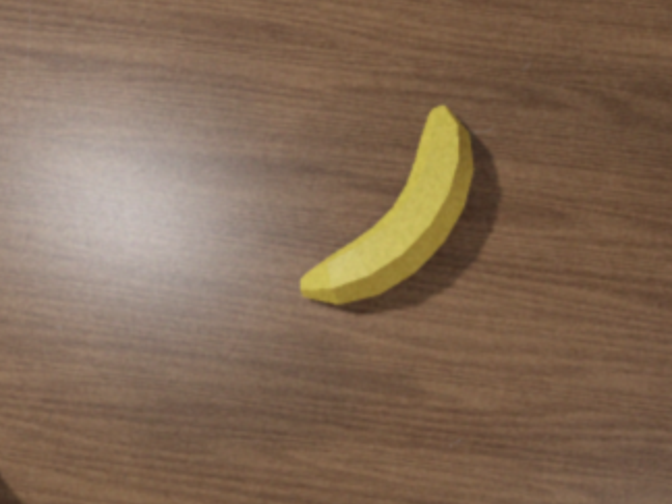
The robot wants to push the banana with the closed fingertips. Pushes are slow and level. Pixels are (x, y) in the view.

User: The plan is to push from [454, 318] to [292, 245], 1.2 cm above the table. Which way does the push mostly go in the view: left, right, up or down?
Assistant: left

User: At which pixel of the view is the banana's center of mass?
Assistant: [407, 217]

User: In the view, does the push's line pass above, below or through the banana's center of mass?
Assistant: Below it

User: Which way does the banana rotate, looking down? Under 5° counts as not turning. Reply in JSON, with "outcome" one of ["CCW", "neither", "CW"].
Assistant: {"outcome": "CW"}
